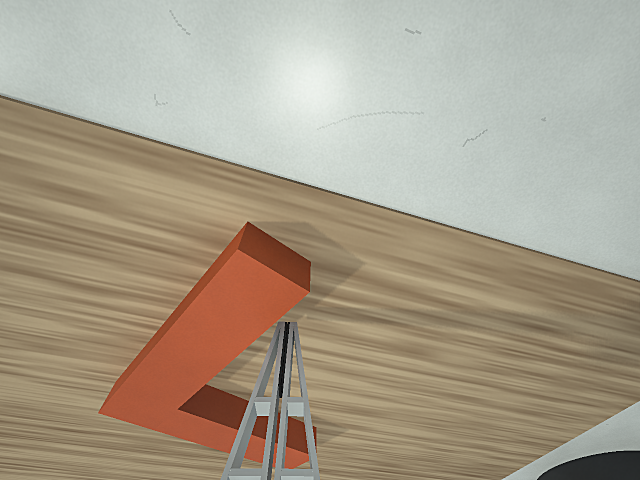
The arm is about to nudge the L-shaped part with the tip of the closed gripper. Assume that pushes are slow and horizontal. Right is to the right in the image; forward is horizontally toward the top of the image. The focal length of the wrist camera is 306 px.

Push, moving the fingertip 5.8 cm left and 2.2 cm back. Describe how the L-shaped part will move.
It slides, and turns counterclockwise by about 25° (seen from above).

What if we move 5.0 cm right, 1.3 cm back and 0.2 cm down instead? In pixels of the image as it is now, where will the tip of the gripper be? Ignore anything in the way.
(409, 342)

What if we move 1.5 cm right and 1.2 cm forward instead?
(327, 306)
